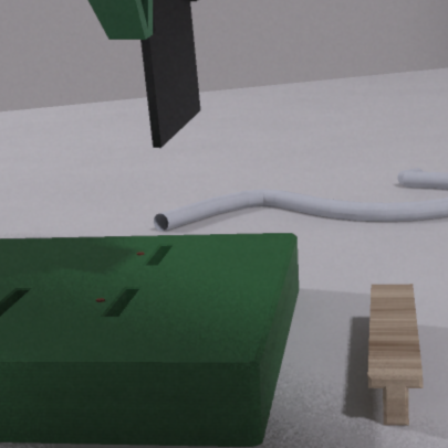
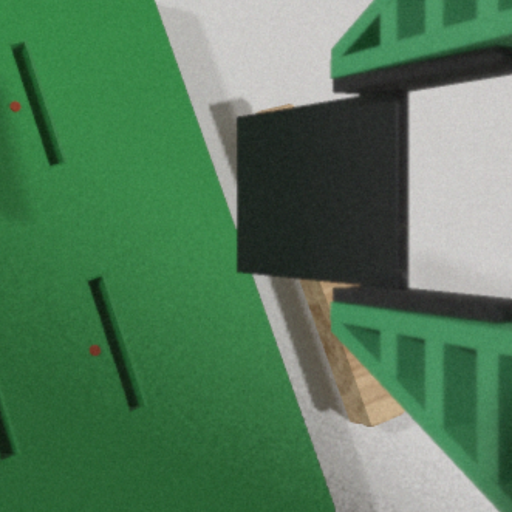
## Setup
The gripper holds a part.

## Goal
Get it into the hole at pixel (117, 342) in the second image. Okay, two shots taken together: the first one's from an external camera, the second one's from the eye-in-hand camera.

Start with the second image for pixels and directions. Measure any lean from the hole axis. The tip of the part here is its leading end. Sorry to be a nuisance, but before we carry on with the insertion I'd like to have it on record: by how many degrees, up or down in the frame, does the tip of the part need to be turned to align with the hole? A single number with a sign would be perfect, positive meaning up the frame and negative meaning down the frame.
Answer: -13.5°
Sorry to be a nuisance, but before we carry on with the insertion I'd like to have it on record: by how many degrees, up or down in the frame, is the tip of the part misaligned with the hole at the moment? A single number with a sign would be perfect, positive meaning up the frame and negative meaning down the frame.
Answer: +13.5°
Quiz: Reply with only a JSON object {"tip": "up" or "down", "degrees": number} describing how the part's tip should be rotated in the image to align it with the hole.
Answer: {"tip": "down", "degrees": 13.5}
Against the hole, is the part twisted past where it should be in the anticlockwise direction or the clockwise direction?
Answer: clockwise
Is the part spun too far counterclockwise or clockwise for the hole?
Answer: Clockwise
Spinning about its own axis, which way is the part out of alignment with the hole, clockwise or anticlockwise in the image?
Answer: It's out clockwise.
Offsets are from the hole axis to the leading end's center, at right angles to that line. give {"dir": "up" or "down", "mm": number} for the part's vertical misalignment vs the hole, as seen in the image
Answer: {"dir": "up", "mm": 16.6}
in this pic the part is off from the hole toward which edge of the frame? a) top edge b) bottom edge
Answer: a
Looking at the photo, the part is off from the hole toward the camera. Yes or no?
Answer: No
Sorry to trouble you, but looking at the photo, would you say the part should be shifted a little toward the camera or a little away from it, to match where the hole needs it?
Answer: toward
